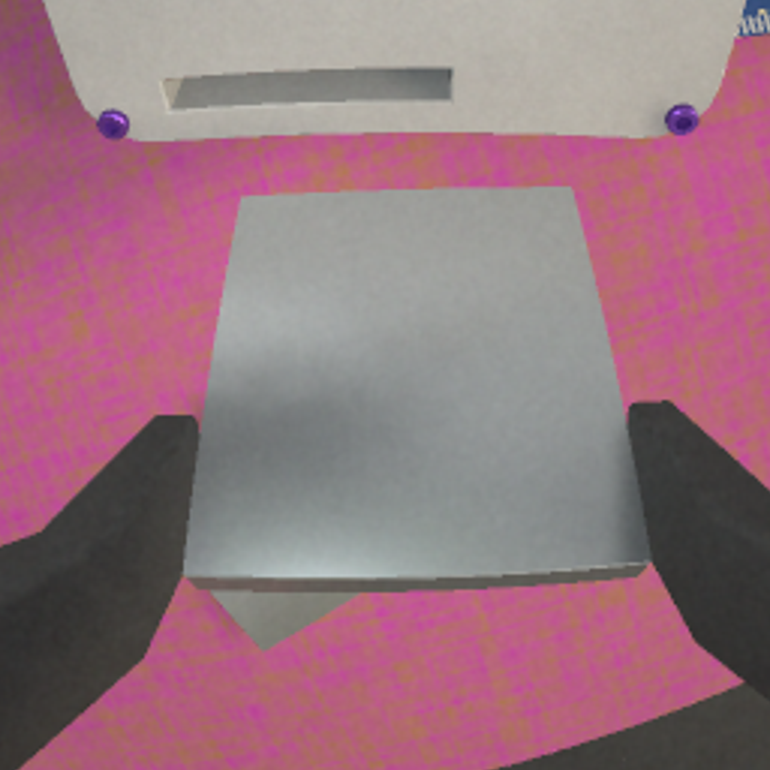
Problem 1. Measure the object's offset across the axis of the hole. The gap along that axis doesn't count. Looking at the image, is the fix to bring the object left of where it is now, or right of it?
The fix is to bring it left.
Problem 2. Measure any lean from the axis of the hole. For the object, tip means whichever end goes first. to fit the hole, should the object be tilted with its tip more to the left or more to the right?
right
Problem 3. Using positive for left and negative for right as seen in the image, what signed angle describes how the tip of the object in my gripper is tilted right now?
2°
